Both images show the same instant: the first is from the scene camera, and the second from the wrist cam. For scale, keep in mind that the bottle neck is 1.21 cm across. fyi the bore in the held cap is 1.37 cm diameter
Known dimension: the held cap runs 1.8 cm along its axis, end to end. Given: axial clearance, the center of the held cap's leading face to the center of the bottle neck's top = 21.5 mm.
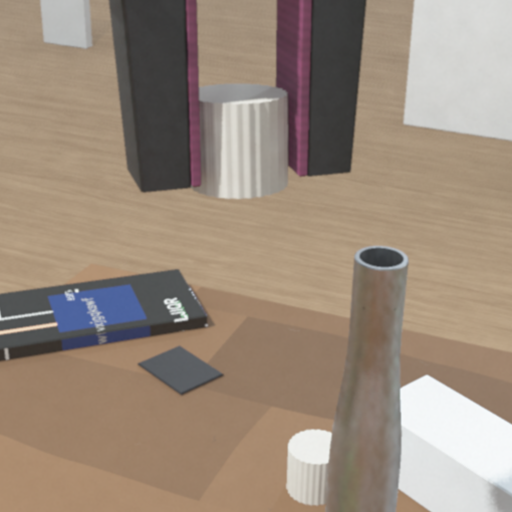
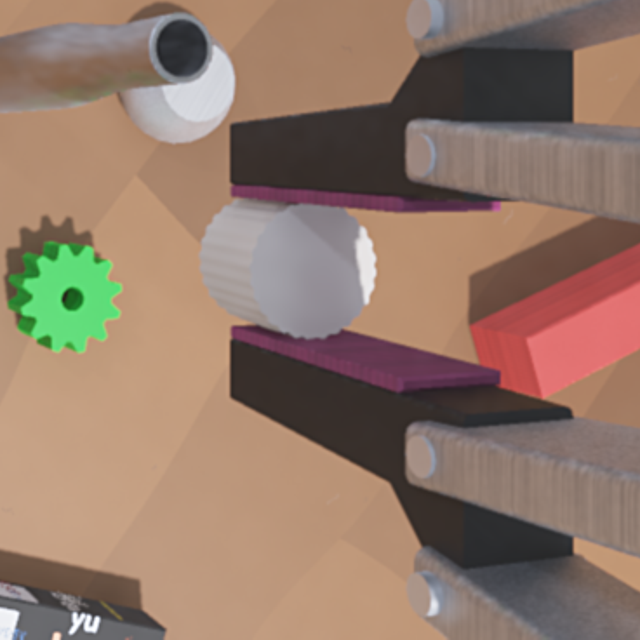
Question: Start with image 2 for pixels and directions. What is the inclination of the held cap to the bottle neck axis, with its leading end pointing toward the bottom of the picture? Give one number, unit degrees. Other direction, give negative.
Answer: 0
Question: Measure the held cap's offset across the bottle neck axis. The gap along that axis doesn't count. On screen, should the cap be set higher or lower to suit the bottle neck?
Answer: higher
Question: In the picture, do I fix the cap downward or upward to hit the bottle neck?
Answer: Fix it upward in the picture.
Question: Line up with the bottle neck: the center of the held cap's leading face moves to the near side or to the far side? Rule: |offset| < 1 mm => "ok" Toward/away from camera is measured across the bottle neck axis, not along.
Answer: near side
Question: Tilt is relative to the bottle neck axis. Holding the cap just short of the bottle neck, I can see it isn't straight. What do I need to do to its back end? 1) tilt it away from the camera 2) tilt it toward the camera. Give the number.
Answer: 1
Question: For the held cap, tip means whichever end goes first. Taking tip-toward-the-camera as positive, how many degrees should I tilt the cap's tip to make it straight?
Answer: 6 degrees
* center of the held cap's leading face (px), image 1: (239, 183)
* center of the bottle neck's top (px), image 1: (381, 257)
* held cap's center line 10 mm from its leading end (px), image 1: (237, 134)
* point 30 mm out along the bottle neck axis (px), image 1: (392, 127)
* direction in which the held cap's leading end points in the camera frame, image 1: [-0.01, 0.93, 0.37]
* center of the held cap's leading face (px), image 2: (257, 257)
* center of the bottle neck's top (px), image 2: (182, 48)
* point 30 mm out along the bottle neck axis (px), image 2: (277, 34)
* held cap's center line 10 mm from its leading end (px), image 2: (287, 264)
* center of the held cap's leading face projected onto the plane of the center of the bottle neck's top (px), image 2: (191, 246)
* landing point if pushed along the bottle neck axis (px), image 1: (238, 280)
